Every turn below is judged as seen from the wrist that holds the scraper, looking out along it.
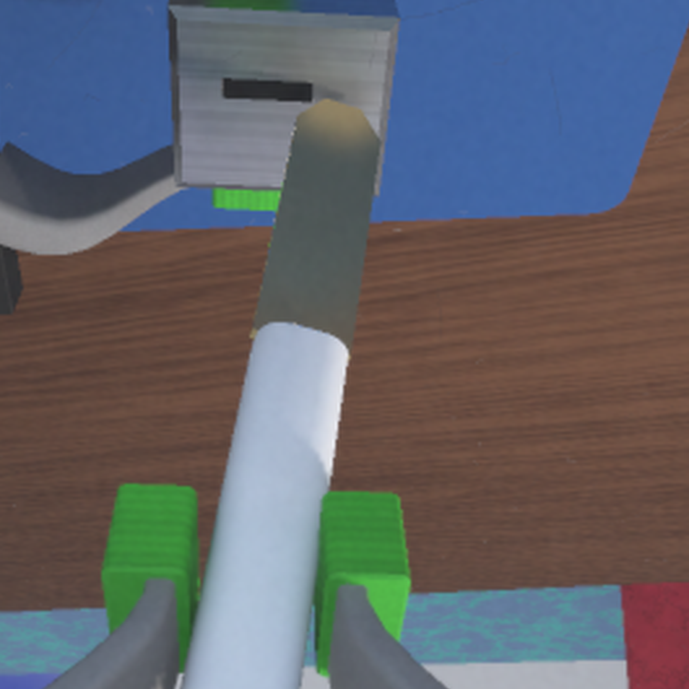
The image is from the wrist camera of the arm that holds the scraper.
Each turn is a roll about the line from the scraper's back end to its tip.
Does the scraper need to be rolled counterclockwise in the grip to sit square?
yes
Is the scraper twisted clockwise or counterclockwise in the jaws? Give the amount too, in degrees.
clockwise, 11 degrees
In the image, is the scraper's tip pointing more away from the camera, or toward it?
away
